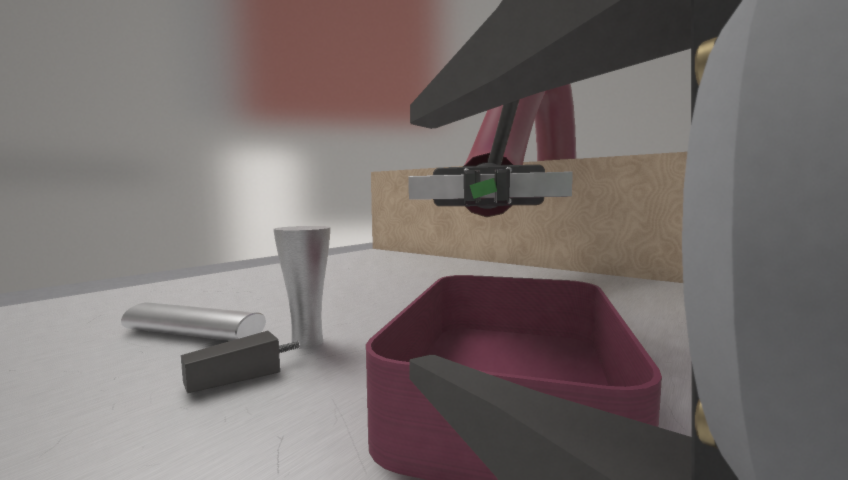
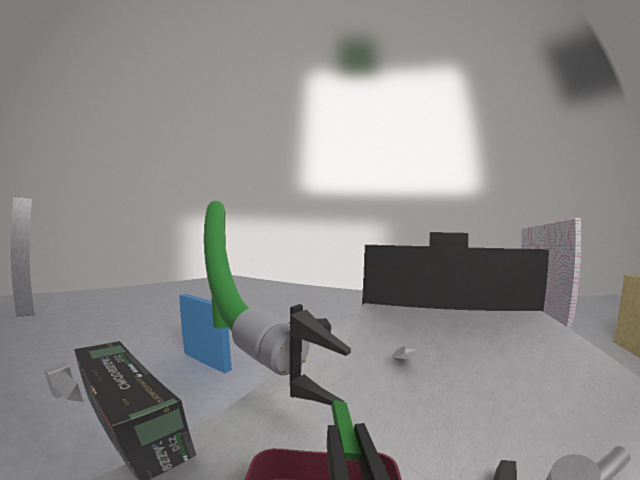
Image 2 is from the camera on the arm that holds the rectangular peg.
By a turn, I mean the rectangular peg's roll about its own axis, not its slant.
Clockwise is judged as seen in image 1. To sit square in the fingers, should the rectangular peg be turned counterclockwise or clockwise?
Clockwise
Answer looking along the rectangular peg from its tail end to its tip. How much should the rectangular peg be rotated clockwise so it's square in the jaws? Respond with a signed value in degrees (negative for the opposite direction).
-16
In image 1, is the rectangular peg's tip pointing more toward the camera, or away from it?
Toward
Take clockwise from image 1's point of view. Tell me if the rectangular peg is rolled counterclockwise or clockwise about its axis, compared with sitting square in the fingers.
Counterclockwise
